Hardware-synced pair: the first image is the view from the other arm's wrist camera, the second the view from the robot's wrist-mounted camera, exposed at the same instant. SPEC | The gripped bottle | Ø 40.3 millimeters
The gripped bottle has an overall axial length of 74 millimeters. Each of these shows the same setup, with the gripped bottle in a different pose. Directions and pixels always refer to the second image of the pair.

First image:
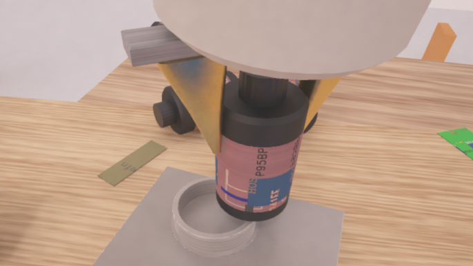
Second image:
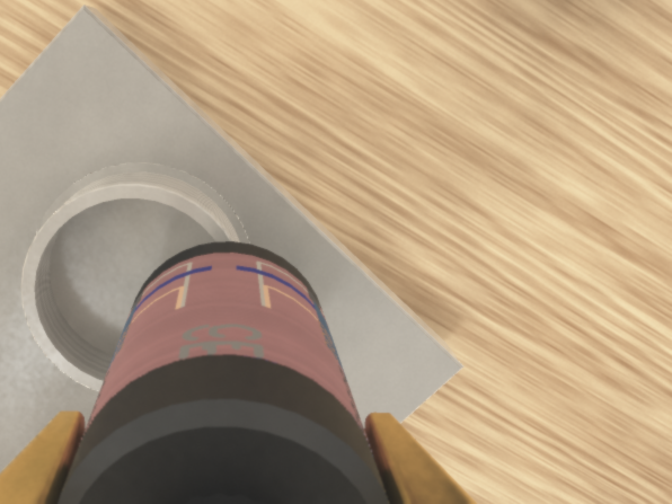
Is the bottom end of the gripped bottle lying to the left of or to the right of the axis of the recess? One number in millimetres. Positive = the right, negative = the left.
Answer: 20.6

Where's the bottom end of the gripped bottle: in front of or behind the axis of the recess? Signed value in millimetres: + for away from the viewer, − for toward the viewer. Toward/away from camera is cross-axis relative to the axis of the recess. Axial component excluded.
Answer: 2.7

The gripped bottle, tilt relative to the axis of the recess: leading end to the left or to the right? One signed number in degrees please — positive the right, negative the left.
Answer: 0

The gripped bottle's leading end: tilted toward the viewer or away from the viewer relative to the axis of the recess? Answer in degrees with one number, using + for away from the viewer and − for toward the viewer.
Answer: 0
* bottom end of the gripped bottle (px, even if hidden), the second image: (226, 331)
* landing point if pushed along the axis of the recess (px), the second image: (226, 322)
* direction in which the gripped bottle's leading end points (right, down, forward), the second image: [0.02, -0.18, 0.98]

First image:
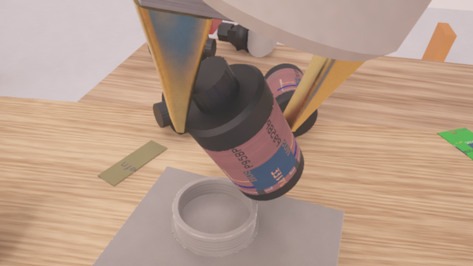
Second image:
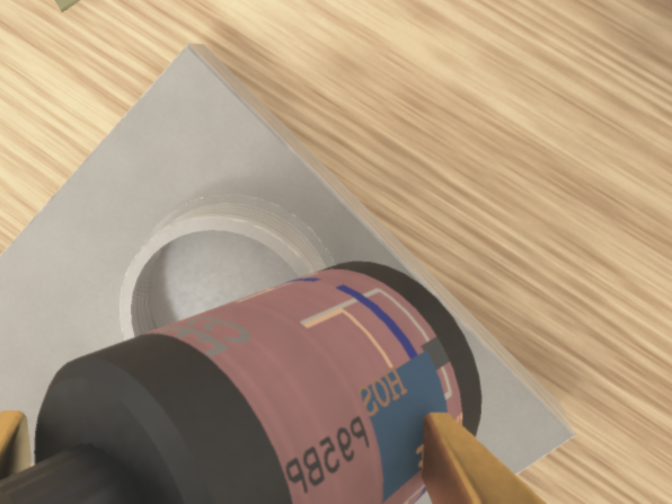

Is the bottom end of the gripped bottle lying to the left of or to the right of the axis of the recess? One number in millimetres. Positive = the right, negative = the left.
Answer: 33.2

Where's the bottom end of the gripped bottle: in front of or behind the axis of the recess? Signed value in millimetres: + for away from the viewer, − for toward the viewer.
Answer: -10.2

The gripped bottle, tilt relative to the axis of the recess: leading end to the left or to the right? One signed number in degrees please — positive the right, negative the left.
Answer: 30
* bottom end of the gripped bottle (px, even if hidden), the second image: (381, 364)
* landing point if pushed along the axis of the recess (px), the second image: (381, 336)
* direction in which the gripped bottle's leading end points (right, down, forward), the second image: [0.72, -0.11, 0.69]

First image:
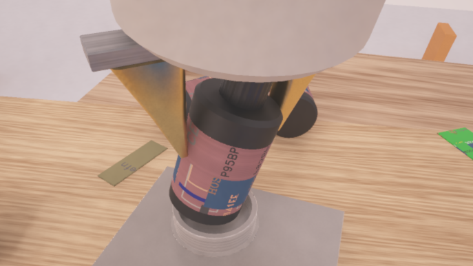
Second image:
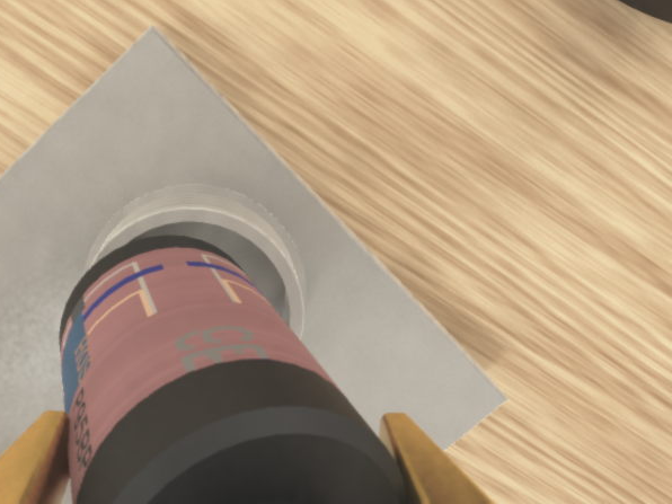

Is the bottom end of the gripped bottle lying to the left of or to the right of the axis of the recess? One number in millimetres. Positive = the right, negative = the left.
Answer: -6.0

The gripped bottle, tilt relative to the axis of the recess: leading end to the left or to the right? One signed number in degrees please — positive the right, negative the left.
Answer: -17

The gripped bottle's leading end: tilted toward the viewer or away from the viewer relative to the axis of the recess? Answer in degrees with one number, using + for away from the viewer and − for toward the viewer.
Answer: 0
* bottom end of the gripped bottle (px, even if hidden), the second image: (160, 325)
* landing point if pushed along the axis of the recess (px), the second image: (162, 314)
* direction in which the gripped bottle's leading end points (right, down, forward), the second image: [-0.28, -0.23, 0.93]
